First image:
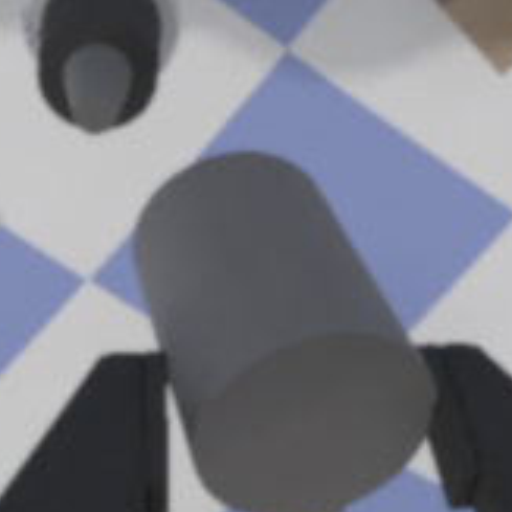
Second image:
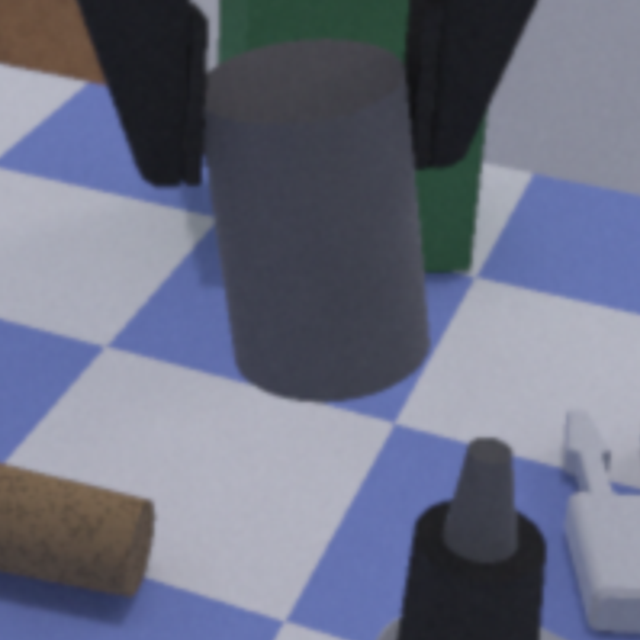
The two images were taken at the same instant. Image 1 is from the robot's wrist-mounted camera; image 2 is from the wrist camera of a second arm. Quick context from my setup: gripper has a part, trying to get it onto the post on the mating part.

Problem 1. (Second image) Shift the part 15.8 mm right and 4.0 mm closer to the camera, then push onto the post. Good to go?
No. Tilt the part's tail end 9° right, pivoting on its leading end. Then make that move, and push it straight on.
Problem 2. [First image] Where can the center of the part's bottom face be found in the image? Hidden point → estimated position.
[230, 236]
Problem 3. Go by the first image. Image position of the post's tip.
[95, 114]
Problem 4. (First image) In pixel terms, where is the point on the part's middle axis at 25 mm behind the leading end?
[304, 402]
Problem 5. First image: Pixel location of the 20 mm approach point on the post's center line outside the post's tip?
[88, 211]
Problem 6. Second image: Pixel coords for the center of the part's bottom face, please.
[331, 349]
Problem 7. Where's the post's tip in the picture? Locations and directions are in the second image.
[490, 450]
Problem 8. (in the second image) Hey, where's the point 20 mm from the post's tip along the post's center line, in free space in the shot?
[511, 266]
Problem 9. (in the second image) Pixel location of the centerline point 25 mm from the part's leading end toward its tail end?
[303, 115]
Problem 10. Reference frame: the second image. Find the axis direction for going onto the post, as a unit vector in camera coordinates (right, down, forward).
[-0.02, 0.92, 0.40]
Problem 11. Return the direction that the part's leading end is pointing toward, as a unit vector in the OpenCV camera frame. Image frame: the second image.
[0.15, 0.92, 0.37]
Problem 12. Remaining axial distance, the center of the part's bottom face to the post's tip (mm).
6.5 mm
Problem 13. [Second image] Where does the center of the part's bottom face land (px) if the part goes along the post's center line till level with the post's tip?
[327, 405]
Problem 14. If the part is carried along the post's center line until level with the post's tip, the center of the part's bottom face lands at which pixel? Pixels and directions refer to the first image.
[225, 205]
